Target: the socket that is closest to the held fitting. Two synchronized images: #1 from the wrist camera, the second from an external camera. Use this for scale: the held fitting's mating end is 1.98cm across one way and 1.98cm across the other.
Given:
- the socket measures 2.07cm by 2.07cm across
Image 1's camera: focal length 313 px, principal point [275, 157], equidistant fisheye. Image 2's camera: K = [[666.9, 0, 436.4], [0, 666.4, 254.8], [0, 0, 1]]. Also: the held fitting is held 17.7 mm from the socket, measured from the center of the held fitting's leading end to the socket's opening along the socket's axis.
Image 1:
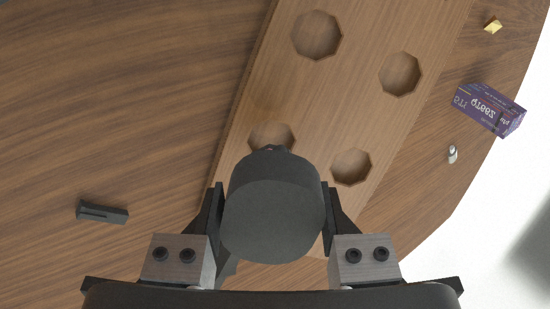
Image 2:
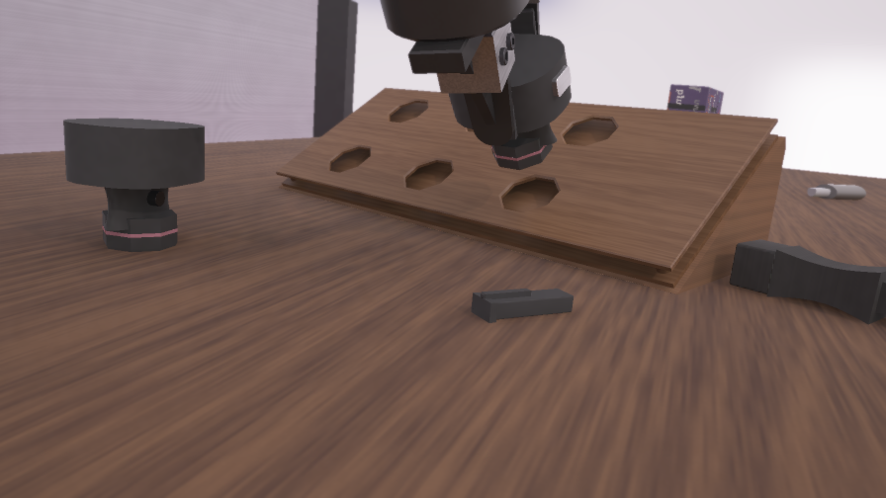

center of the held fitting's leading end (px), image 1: [272, 164]
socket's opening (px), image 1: [271, 141]
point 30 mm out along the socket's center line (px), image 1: [274, 176]
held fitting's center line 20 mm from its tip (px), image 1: [271, 195]
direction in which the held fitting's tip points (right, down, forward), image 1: [0.01, -0.54, 0.84]
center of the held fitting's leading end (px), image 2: [522, 152]
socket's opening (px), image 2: [528, 192]
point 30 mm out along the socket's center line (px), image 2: [509, 122]
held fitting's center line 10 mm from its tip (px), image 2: [517, 129]
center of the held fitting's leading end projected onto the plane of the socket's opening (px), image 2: [533, 192]
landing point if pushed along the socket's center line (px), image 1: [270, 145]
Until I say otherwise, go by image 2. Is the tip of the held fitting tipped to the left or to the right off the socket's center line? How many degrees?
2° left
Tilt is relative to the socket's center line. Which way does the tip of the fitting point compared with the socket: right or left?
Left
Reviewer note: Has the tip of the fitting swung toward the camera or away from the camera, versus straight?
The tip has swung 5° away from the camera.
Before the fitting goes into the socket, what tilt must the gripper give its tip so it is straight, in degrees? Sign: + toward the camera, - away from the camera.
+5°
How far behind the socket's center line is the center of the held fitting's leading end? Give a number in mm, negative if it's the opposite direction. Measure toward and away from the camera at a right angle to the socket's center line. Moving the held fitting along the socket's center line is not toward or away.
-0.8
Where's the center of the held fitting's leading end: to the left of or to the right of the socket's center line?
right
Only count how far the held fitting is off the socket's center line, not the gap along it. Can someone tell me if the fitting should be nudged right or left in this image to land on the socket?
It should be nudged left.
